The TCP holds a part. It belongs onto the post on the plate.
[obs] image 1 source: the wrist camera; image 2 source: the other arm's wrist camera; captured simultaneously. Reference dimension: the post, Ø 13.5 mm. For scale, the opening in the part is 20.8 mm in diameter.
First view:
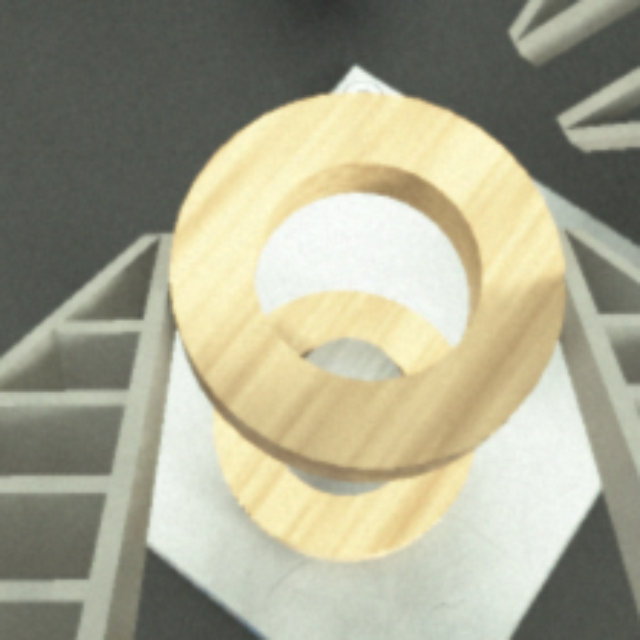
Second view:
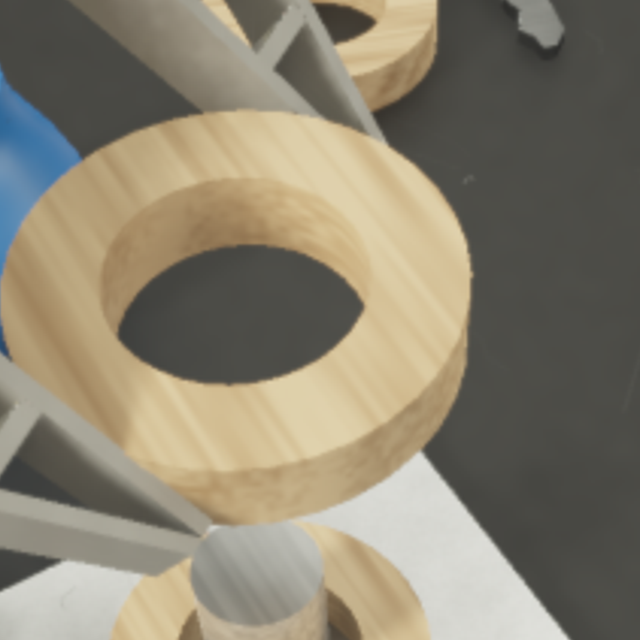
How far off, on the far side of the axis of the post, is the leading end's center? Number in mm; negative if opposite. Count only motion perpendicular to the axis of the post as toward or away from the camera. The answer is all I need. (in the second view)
-1

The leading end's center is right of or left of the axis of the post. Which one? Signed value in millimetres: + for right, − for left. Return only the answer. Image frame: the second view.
2

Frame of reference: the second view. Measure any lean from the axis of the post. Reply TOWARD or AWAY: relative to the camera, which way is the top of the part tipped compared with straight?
TOWARD

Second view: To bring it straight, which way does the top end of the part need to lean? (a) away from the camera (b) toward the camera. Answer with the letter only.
a

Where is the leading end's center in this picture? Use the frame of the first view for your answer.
(361, 292)

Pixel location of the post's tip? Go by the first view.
(349, 391)

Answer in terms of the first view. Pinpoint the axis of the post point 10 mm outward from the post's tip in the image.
(352, 372)

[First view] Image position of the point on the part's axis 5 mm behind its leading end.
(365, 276)

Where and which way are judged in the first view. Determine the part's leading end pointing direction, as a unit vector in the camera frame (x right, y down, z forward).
[-0.02, 0.43, 0.90]

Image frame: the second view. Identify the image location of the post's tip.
(256, 569)

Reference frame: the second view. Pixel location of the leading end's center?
(244, 341)

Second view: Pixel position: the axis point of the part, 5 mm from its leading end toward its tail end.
(238, 299)

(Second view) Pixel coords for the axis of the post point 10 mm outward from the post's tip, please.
(247, 511)

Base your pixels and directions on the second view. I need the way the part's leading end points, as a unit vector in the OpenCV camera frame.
[0.02, 0.48, 0.88]

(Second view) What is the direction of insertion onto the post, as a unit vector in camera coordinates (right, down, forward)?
[0.03, 0.52, 0.86]

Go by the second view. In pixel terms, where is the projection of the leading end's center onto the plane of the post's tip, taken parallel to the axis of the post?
(276, 574)

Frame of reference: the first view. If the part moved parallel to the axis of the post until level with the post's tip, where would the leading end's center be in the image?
(348, 373)
